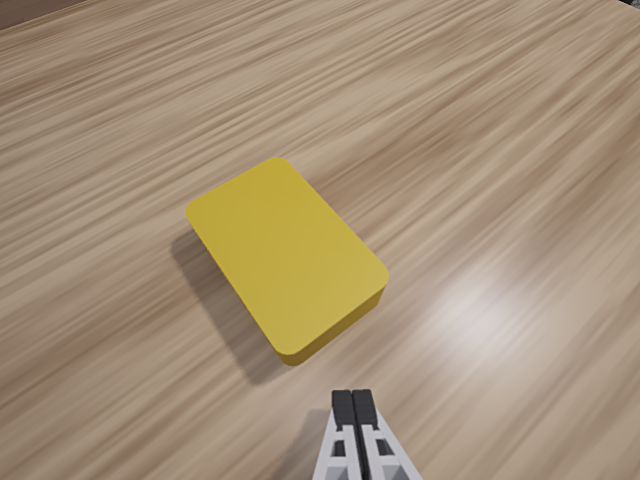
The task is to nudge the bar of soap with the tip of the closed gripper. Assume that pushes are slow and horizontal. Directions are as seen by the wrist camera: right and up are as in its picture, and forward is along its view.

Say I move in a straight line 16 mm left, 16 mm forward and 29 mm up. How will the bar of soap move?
It slides along with almost no turn.
